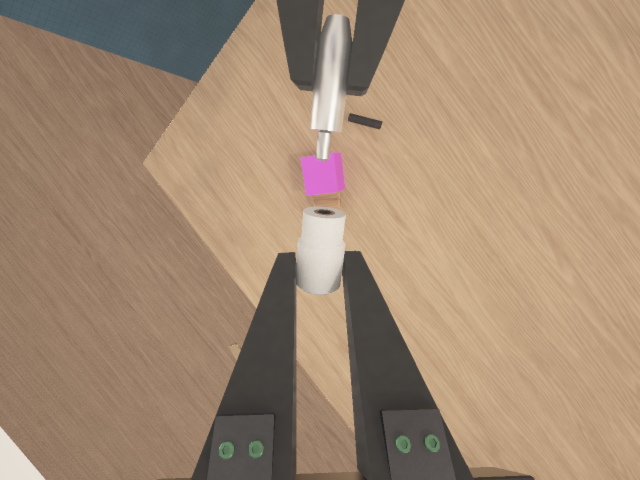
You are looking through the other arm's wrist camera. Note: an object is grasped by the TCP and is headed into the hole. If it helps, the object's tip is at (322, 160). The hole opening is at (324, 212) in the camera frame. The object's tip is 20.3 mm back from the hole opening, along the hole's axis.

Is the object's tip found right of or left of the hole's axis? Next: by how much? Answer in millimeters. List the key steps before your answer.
Leading end at (322, 160), hole at (324, 212)
Gap along the axis ≈ 20.3 mm
Pushed straight in, it lands at (317, 210)
Its miss has a component of 6.8 px left
Scale that way ≈ 2.38 px/mm
Offset = 6.8 / 2.38 = 2.9 mm
=> 2.9 mm left
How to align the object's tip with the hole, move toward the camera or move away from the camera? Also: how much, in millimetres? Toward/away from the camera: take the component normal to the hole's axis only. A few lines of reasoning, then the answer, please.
Leading end at (322, 160), hole at (324, 212)
Gap along the axis ≈ 20.3 mm
Pushed straight in, it lands at (317, 210)
Its miss has a component of 1.3 px away from the camera
Scale that way ≈ 0.62 px/mm
Offset = 1.3 / 0.62 = 2.1 mm
=> 2.1 mm toward
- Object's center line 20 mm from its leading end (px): (328, 104)
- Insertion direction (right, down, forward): [-0.08, 0.92, 0.38]
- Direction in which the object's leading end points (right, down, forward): [-0.11, 0.93, 0.35]
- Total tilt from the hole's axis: 3°
